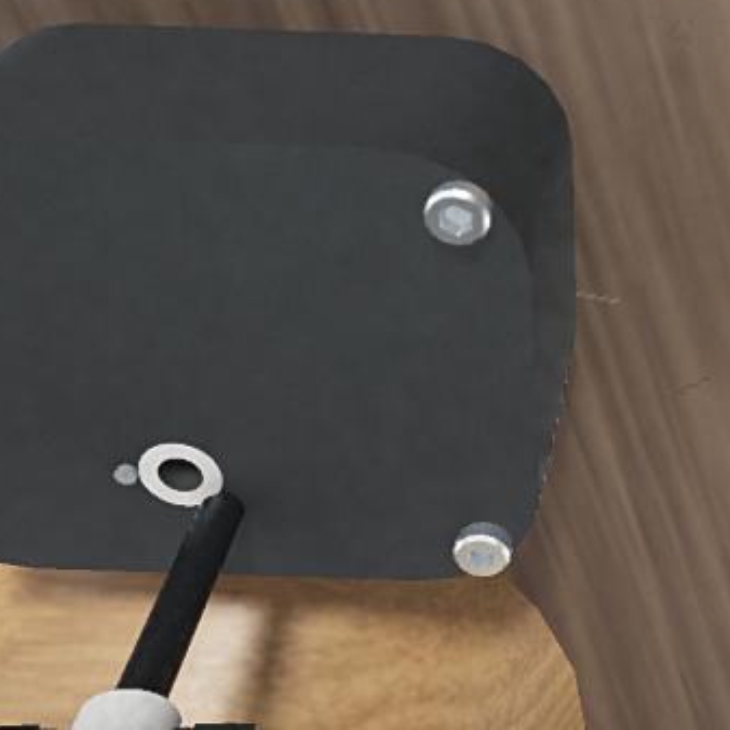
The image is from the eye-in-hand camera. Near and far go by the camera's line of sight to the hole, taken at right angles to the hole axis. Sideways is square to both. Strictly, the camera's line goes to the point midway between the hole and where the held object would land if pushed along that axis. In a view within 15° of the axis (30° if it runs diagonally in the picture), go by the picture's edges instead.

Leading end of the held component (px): (224, 503)
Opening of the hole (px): (180, 474)
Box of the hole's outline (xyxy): [157, 457, 203, 491]

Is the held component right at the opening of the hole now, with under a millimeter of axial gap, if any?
Yes
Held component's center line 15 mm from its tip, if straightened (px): (125, 674)
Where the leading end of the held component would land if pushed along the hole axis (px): (226, 500)

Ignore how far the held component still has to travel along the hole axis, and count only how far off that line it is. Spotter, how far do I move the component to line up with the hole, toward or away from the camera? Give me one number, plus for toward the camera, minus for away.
+0.7 mm

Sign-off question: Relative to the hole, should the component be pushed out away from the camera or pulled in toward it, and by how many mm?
In toward the camera, 0.7 mm

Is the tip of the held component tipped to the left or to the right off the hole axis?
Left
